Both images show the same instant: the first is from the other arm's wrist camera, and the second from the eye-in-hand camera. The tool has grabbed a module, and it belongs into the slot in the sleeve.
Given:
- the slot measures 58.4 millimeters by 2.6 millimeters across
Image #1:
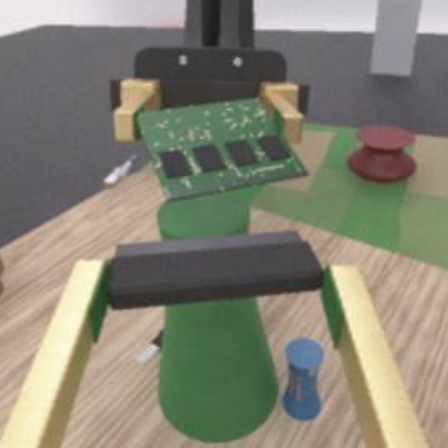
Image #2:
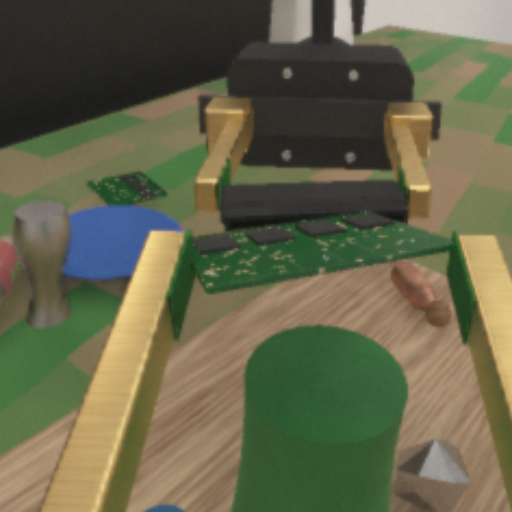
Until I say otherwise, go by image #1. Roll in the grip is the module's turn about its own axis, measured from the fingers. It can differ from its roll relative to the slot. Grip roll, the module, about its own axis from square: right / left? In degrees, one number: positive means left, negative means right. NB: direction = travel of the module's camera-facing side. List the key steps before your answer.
Across its leading end, its midline runs from (169, 200) to (307, 175)
Square in the fingers, that would run from (170, 205) to (308, 170)
So it's rolled about 5° right
Final answer: -5
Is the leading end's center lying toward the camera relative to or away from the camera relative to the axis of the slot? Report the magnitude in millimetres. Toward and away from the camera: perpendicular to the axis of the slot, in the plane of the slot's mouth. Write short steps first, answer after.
Image #1: leading end at (242, 187), slot at (209, 243)
Image #2: leading end at (277, 226), slot at (318, 221)
Let g be the gap along the axis, d the offset away from image #1's camera, and s the offset to the right in image #1
s ≈ 17.2 mm
In image #1 it looks 17.6 mm out along the axis: 0.61 g - 0.79 d + 0.07 s = 17.6
In image #2 it looks -2.0 mm out along the axis: 0.47 g + 0.75 d - 0.47 s = -2.0
Solving: g = 20.6 mm, d = -4.8 mm
Final answer: toward, 4.8 mm
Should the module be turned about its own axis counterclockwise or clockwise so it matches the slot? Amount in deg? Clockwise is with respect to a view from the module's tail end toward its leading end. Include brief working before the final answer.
Across its leading end, its midline runs from (169, 200) to (307, 175)
Matched to the slot, that would run from (169, 202) to (307, 173)
So it's rolled about 2° counterclockwise
Final answer: clockwise, 2°
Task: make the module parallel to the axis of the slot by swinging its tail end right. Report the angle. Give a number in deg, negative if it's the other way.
7
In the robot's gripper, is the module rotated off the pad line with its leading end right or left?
right
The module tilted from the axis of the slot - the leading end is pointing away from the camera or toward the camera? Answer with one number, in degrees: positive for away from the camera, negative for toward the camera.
20
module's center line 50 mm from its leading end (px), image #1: (199, 108)
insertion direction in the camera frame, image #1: [0.14, 0.50, -0.85]
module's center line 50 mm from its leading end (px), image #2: (341, 265)
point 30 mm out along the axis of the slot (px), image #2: (333, 269)
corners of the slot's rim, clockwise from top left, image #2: (229, 221), (404, 214), (403, 220), (229, 228)
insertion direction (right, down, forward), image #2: [-0.14, -0.33, 0.93]
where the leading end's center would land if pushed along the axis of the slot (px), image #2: (272, 197)
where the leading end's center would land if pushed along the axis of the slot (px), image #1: (254, 218)
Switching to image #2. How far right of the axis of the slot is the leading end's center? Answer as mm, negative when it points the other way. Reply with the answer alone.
-12.9
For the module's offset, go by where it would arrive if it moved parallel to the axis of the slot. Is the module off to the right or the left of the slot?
It's off to the left.
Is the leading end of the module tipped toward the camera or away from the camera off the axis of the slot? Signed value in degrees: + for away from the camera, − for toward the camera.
14
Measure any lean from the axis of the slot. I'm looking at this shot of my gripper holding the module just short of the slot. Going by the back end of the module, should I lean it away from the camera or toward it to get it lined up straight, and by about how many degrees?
Away from the camera, 14°
